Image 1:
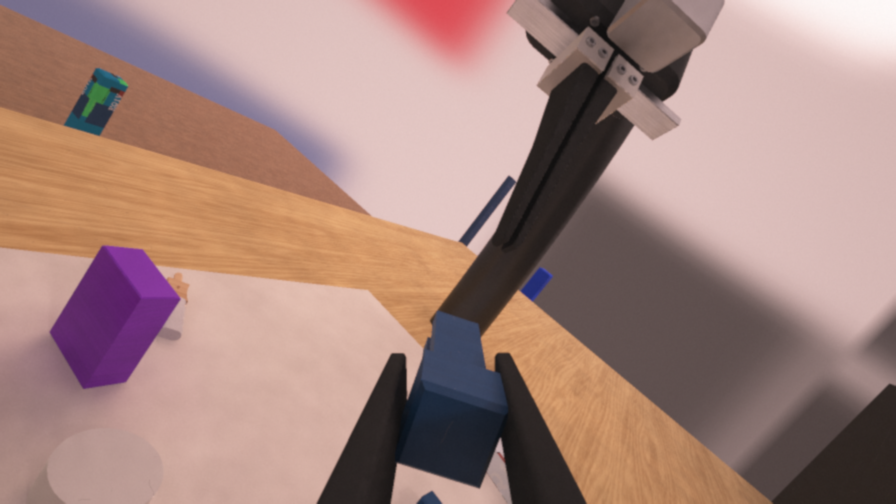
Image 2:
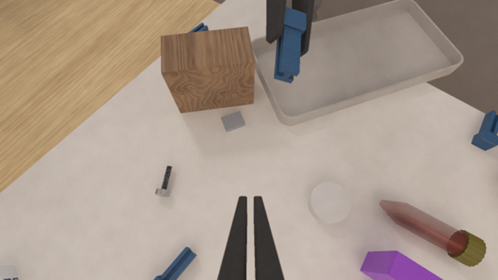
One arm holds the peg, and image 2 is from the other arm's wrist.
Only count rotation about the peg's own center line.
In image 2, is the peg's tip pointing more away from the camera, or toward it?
toward
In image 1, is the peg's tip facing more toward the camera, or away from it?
away
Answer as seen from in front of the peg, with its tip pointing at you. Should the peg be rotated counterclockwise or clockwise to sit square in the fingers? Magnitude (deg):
clockwise, 19 degrees
